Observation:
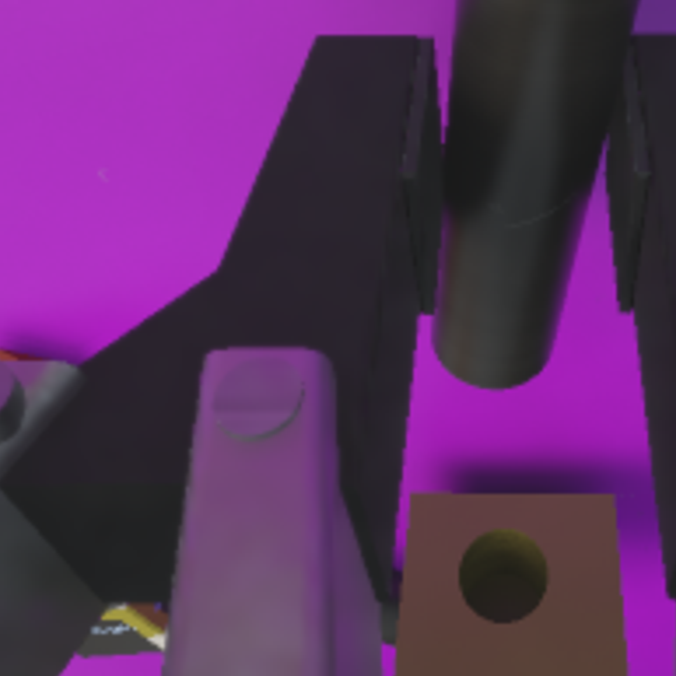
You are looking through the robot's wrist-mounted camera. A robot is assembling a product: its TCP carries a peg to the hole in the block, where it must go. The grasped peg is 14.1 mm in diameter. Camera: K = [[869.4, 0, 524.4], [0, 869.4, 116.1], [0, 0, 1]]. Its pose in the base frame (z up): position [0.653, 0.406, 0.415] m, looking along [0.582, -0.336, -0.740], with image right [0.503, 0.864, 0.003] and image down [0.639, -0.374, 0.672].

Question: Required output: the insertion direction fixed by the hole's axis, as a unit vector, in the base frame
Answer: [0.86, -0.52, 0.00]

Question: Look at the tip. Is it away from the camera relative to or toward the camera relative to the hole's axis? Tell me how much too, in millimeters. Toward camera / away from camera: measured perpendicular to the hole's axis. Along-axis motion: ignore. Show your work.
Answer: Tip at (492,333), hole at (503,574)
Gap along the axis ≈ 69.6 mm
Pushed straight in, it lands at (495,572)
Its miss has a component of 2.1 px away from the camera
Scale that way ≈ 6.37 px/mm
Offset = 2.1 / 6.37 = 0.3 mm
=> away, 0.3 mm

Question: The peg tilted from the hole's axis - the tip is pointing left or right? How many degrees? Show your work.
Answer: Tip at (492,333)
30 mm back along its center line: (523,144)
If it were straight, that would be at (490,142)
The difference has a component of 32.6 px right
At about 11.14 px/mm, that's 32.6 / 11.14 = 2.9 mm
Its tail end leans asin(2.9 / 30) = 6° that way, so its tip points left
=> left, 6°

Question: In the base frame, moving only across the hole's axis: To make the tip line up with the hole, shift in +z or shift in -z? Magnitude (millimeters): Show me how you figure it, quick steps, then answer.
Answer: Move right ≈ 1.3 mm, along [0.52, 0.85, -0.02]
Move away from the camera ≈ -0.3 mm, along [-0.01, -0.02, -1.00]
z: 1.3 × -0.02 + -0.3 × -1.0 = 0.3 mm
=> +z, 0.3 mm

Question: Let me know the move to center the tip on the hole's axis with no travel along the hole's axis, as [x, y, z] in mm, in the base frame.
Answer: [0.7, 1.1, 0.3]
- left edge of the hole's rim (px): (458,575)
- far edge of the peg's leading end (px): (493,282)
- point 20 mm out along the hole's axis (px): (503,522)
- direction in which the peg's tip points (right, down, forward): [-0.12, 0.73, 0.67]
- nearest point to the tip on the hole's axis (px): (504,335)
